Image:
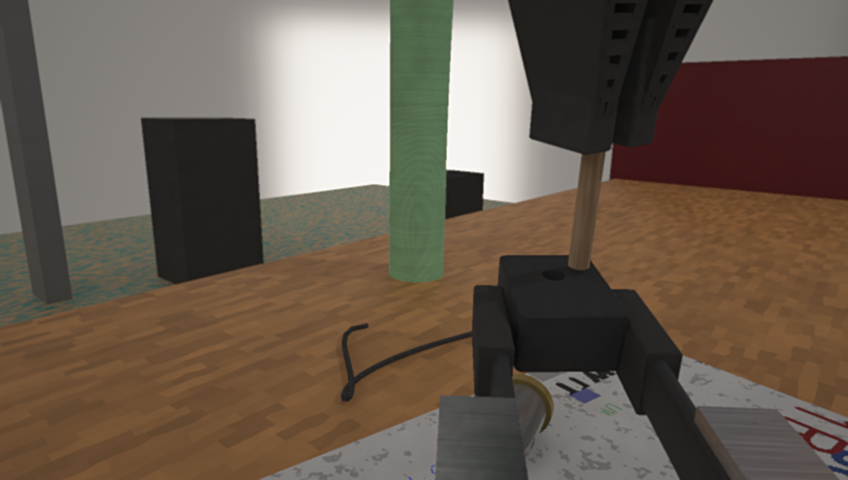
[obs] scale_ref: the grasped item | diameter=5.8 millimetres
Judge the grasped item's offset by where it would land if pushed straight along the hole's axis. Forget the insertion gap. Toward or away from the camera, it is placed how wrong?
Too far away from the camera
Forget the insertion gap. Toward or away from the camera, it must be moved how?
Toward the camera
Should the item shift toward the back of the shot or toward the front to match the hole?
Toward the front
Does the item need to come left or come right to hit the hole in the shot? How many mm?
Left, 6.2 mm
